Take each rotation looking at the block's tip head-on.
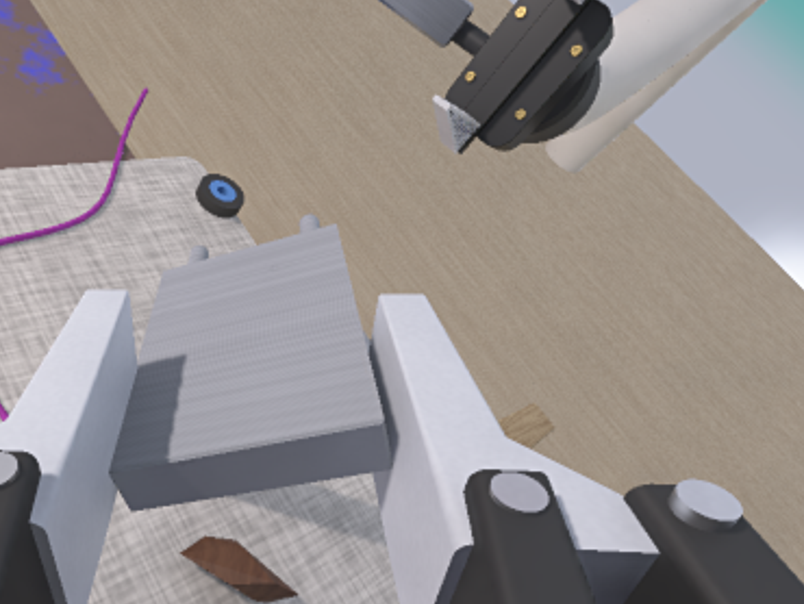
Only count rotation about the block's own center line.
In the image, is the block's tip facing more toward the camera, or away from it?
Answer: Away
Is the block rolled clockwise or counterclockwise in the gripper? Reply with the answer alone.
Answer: Clockwise
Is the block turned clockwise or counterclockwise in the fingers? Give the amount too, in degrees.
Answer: Clockwise, 17°
